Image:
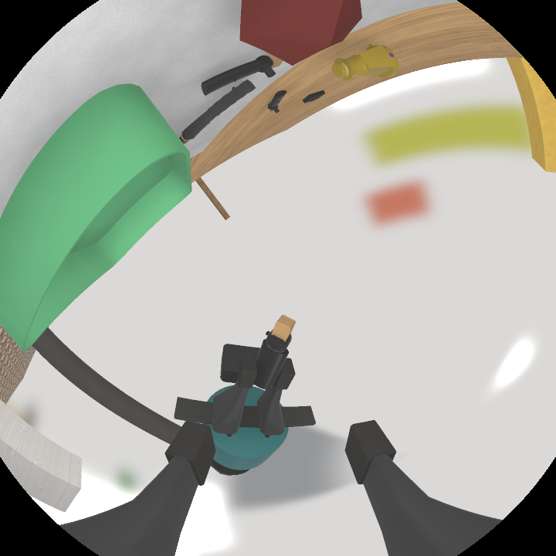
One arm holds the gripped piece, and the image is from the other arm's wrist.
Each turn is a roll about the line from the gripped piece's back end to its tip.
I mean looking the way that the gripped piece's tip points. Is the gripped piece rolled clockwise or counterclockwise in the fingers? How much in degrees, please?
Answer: Counterclockwise, 31.9°
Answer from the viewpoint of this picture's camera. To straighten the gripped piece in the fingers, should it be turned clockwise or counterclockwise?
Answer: Counterclockwise
